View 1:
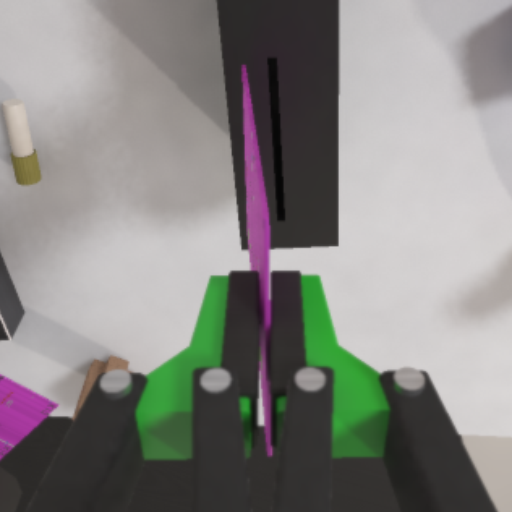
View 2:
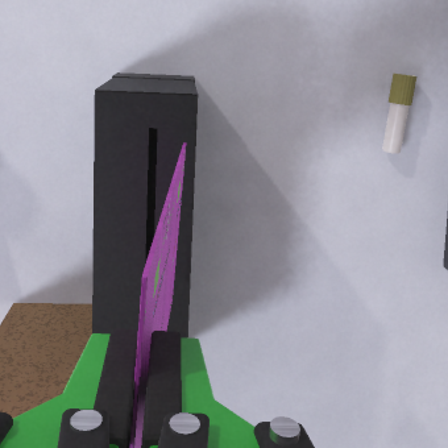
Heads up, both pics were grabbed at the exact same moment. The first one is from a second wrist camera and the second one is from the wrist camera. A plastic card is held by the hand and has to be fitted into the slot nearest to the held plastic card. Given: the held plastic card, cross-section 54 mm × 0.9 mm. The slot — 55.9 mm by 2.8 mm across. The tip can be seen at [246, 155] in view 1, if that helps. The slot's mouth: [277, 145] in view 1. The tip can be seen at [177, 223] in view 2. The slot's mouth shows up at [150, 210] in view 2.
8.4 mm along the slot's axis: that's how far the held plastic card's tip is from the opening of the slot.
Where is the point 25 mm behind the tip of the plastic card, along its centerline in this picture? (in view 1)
[250, 193]
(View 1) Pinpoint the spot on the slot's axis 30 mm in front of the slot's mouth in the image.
[277, 196]
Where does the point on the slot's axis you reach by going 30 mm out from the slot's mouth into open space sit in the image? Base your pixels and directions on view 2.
[145, 243]
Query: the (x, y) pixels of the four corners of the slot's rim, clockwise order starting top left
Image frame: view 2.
[149, 127], [157, 128], [152, 288], [144, 288]
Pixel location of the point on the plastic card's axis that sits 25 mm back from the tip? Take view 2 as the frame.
[169, 258]
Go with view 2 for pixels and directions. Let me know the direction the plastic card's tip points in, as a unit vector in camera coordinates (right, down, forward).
[0.01, -0.23, 0.97]
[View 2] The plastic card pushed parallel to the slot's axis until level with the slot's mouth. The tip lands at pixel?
[177, 215]
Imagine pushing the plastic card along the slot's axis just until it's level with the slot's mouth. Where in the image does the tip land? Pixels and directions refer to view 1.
[247, 142]
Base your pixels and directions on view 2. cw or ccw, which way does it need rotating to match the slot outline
ccw
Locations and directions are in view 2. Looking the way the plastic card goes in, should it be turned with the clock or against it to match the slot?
Against it
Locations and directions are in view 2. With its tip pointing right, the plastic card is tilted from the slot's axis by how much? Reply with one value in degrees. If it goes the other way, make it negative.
5
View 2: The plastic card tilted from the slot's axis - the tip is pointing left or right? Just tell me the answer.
Right
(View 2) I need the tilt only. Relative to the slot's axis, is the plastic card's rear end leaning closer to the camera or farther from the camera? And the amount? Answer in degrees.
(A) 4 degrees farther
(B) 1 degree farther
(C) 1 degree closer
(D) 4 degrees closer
A
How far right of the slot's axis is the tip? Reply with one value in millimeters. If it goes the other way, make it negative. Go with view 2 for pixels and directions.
9
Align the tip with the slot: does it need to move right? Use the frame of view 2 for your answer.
No
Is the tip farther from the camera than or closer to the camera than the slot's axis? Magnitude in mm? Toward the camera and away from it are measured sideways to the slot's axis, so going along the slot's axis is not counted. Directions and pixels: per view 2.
1 mm farther
